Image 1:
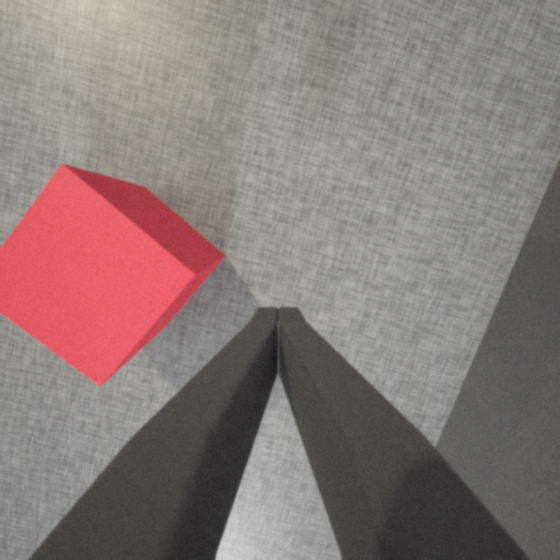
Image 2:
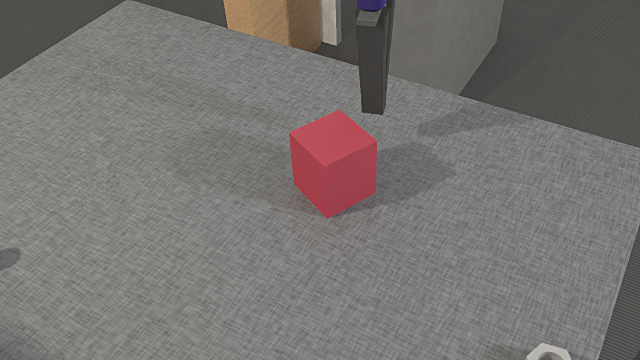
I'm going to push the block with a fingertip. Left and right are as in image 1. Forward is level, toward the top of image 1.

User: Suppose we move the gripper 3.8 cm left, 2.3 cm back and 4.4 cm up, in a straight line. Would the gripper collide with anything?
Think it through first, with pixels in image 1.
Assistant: Path of the gripper's tip: (278, 331) to (160, 445)
Height above the table: 5.2 cm to 9.6 cm
Nothing is in the way.
Answer: No.

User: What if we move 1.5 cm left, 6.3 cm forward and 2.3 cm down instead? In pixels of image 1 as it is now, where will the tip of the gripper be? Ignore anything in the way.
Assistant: (247, 192)

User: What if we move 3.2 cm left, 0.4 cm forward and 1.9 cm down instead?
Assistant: (215, 310)
